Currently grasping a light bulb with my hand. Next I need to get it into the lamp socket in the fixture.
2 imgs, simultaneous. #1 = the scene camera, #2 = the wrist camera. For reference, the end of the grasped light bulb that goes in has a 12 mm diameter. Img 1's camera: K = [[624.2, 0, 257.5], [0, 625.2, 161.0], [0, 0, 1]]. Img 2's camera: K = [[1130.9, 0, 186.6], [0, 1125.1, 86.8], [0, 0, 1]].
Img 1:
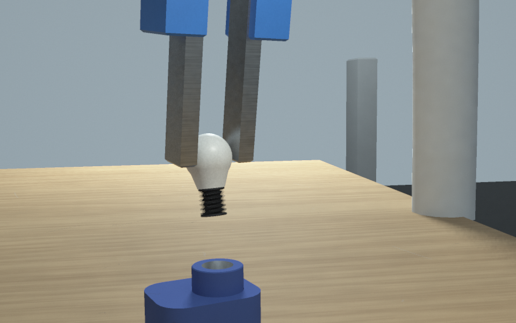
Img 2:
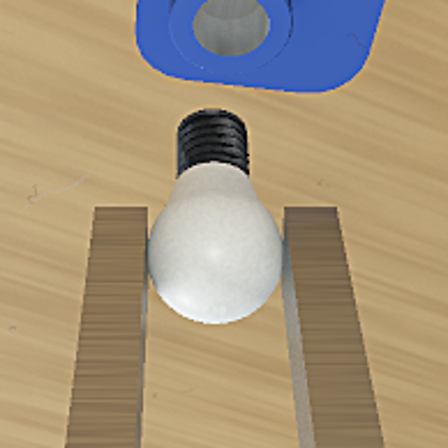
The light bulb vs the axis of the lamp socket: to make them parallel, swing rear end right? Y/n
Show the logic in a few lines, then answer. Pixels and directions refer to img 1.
Leading end at [213, 215]
30 mm back along its center line: [207, 146]
If it were straight, that would be at [212, 146]
The difference has a component of 5.6 px left
At about 2.34 px/mm, that's 5.6 / 2.34 = 2.4 mm
Its rear end leans asin(2.4 / 30) = 5° that way, so its leading end points right
Final answer: Yes
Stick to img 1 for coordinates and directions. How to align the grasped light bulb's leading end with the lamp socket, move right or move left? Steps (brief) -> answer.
Leading end at [213, 215], lamp socket at [217, 264]
Gap along the axis ≈ 19.3 mm
Pushed straight in, it lands at [214, 259]
Its miss has a component of 2.7 px left
Scale that way ≈ 2.34 px/mm
Offset = 2.7 / 2.34 = 1.2 mm
Final answer: Right
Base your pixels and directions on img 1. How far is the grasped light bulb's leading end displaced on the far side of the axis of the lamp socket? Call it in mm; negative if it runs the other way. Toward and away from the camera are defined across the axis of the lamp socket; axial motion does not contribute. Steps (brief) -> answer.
Img 1: leading end at [213, 215], lamp socket at [217, 264]
Img 2: leading end at [211, 130], lamp socket at [231, 25]
Let g be the gap along the axis, d the offset away from img 1's camera, and s the offset to the right in img 1
s ≈ -1.1 mm
In img 1 it looks 21.0 mm out along the axis: 0.96 g + 0.27 d = 21.0
In img 2 it looks -4.2 mm across the axis (right is positive): -0.57 d - 0.82 s = -4.2
Solving: g = 19.4 mm, d = 9.0 mm
Final answer: 9.0
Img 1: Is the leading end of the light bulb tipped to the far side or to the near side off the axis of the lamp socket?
Near side
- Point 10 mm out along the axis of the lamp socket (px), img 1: [217, 241]
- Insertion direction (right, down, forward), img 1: [0.01, 0.99, 0.11]
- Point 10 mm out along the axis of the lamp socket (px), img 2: [233, 58]
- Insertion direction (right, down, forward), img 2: [0.00, -0.60, 0.80]
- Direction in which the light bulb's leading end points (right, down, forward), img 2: [0.00, -0.72, 0.70]
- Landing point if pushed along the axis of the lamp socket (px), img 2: [209, 63]
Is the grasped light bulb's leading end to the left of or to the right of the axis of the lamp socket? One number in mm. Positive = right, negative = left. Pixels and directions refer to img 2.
-4.1
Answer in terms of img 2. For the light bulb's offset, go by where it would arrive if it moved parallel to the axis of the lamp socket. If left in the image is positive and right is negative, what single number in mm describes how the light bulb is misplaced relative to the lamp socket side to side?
+4.1 mm
